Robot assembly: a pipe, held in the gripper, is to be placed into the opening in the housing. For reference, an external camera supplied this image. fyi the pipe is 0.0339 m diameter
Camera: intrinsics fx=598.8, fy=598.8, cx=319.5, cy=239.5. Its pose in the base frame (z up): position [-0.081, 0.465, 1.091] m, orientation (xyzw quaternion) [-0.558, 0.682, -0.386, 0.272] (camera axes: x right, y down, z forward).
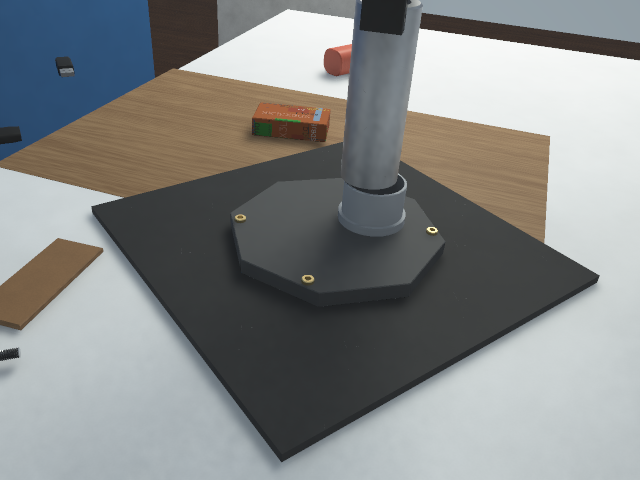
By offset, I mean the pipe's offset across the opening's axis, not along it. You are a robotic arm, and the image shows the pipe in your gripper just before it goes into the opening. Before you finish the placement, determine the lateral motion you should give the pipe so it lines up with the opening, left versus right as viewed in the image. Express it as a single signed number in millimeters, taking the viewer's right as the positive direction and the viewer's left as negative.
+4 mm
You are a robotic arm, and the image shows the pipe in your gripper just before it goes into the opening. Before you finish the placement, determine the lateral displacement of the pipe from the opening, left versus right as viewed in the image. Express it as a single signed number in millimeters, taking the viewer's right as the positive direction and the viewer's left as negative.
-4 mm
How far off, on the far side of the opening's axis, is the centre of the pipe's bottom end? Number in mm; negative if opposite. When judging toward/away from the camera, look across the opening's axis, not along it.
3
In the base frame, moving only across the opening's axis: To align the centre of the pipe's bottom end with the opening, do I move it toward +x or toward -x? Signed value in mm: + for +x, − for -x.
-4
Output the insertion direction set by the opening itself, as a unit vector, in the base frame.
[0.00, 0.00, -1.00]
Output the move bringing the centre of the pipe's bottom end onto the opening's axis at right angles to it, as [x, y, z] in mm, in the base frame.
[-4.2, -3.1, 0.0]
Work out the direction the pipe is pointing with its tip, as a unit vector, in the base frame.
[0.00, 0.00, -1.00]
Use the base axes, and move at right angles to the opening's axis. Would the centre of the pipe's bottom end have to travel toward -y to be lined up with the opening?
Yes
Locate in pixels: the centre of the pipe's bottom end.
(368, 175)
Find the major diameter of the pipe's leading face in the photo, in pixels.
57 px
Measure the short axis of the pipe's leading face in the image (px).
26 px
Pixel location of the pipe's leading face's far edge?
(370, 163)
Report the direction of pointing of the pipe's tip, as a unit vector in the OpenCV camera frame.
[-0.06, 0.83, 0.55]
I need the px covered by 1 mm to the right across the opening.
1.7
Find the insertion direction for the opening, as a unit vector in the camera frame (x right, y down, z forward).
[-0.06, 0.83, 0.55]
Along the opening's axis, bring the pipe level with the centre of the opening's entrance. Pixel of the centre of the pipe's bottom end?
(368, 177)
